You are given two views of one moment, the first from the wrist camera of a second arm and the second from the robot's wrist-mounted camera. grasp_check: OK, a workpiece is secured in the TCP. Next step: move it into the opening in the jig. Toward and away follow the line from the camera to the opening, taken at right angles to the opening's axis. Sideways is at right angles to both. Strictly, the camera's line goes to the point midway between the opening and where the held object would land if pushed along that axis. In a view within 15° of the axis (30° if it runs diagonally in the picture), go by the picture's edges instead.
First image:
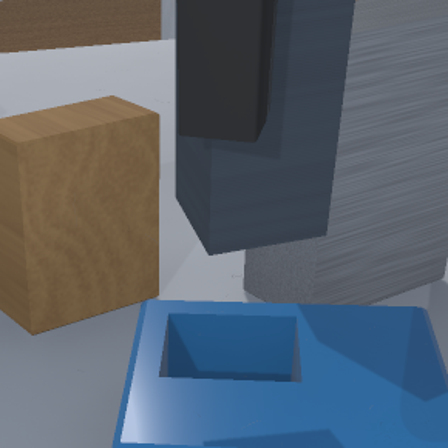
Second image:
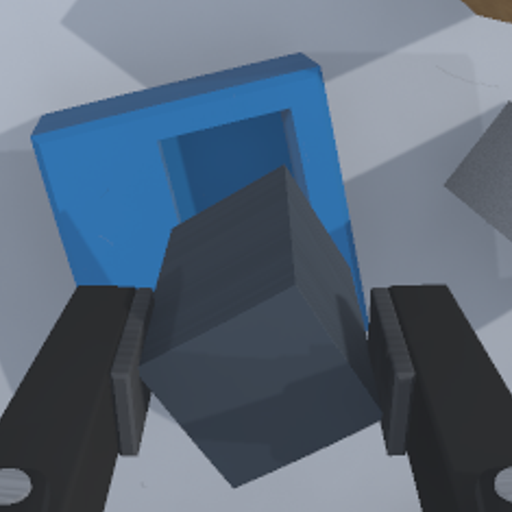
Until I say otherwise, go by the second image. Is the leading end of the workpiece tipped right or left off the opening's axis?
Right
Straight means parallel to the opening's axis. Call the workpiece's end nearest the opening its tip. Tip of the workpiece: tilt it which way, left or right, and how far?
9° to the left
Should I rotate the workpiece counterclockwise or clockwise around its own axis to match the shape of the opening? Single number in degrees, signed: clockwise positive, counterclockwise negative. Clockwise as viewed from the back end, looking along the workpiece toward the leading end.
19
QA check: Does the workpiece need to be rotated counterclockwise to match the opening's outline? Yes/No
No
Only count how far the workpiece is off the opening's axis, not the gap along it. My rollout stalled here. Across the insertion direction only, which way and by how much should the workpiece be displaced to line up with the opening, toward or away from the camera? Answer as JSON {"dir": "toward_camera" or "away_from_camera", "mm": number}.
{"dir": "toward_camera", "mm": 2.0}
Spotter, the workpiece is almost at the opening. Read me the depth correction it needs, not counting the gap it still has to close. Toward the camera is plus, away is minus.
+2.0 mm
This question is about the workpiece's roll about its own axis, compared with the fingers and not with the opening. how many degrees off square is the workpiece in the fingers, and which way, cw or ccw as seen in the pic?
31° ccw
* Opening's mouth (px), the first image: (230, 345)
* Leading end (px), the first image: (247, 215)
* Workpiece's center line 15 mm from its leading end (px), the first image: (252, 144)
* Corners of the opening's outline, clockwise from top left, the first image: (168, 313), (296, 316), (302, 382), (158, 377)
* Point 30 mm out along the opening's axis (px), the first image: (237, 212)
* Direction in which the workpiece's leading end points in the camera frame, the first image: [0.06, 0.73, 0.68]
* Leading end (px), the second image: (261, 248)
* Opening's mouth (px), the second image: (238, 188)
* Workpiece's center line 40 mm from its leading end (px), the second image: (262, 372)
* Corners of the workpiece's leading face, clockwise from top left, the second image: (171, 228), (284, 163), (350, 267), (241, 326)
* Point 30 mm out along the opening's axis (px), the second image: (260, 240)
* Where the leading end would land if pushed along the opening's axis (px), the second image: (240, 196)
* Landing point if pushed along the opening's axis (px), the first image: (240, 345)
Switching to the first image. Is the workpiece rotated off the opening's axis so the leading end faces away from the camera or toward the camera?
Away
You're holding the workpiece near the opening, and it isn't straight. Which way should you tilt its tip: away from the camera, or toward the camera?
toward
